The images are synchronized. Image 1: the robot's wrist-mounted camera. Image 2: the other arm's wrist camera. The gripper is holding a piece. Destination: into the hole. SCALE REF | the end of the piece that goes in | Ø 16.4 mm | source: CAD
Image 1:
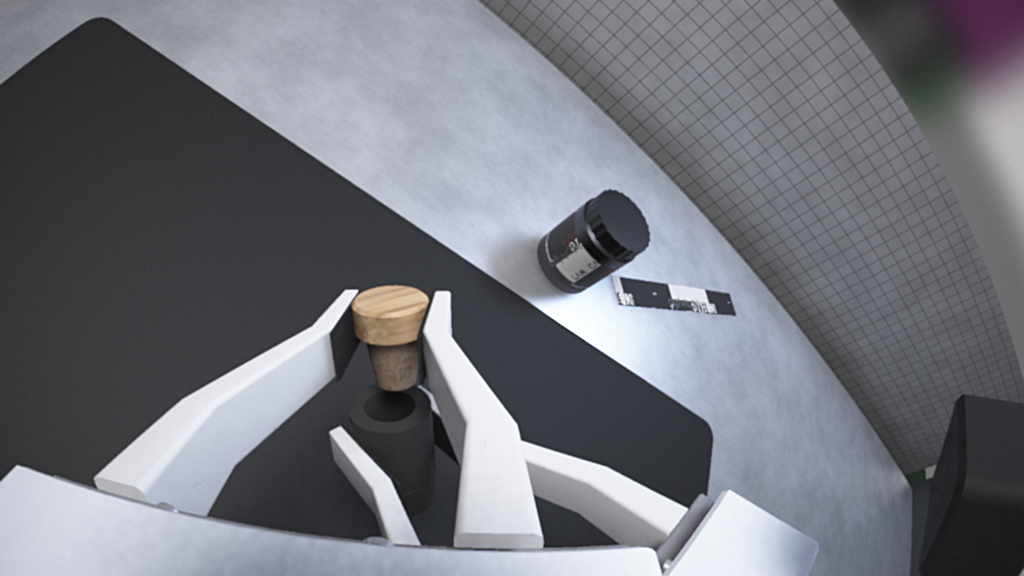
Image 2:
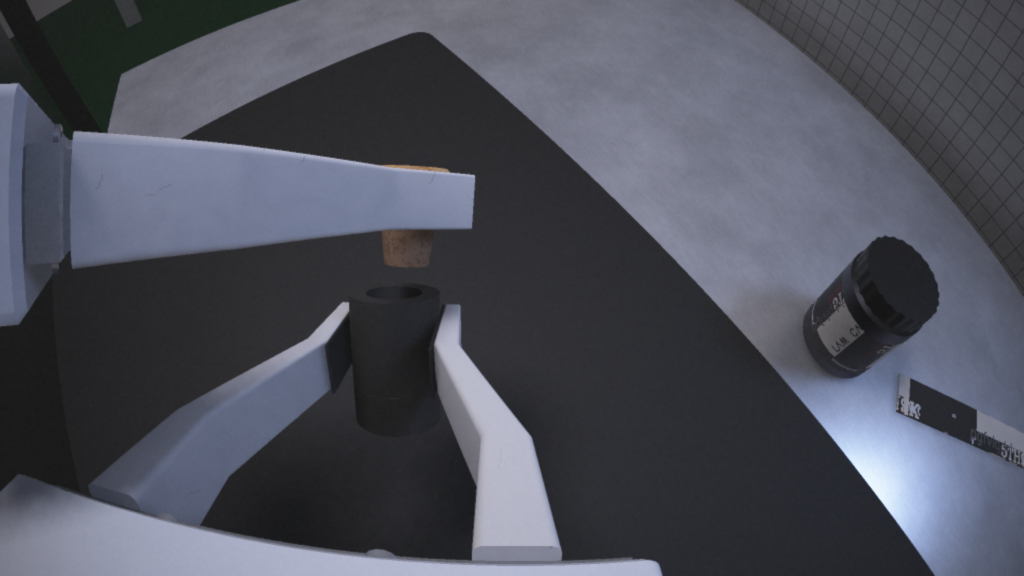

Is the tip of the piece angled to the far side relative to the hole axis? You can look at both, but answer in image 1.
no
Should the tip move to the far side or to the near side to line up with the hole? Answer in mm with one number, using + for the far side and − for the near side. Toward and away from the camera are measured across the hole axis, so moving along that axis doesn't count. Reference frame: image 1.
-2.1
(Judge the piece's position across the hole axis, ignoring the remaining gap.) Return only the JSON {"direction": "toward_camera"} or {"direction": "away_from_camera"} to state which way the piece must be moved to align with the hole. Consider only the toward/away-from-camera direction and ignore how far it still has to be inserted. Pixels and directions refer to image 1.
{"direction": "toward_camera"}
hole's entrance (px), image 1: (389, 405)
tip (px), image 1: (396, 379)
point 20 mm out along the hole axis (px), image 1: (383, 353)
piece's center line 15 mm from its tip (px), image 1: (392, 337)
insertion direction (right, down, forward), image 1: [-0.03, 0.91, 0.41]
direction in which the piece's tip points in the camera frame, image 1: [-0.02, 0.93, 0.35]
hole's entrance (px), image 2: (394, 292)
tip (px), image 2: (406, 264)
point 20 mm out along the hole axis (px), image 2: (393, 225)
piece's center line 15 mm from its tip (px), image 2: (408, 212)
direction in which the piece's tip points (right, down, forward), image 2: [-0.07, 0.98, 0.16]
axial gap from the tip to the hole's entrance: 8.6 mm
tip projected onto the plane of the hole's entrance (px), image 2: (406, 292)
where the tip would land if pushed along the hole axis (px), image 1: (398, 401)
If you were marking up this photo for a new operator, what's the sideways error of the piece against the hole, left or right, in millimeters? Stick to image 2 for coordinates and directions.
Right, 3.7 mm
